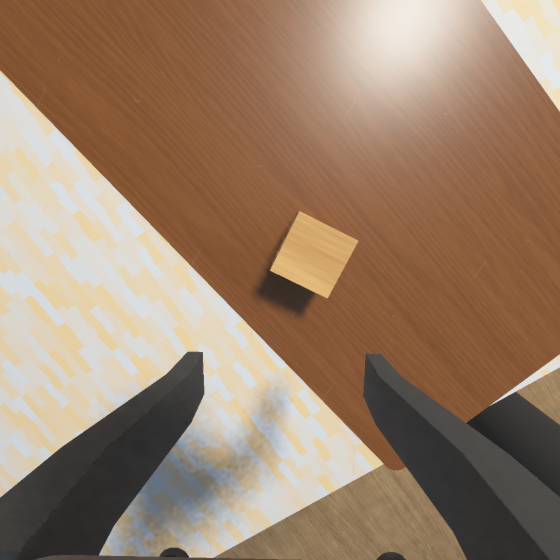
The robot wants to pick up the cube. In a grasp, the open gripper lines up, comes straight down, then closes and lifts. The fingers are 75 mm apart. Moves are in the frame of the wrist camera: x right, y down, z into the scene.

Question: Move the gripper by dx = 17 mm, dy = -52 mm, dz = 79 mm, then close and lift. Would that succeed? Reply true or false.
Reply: true
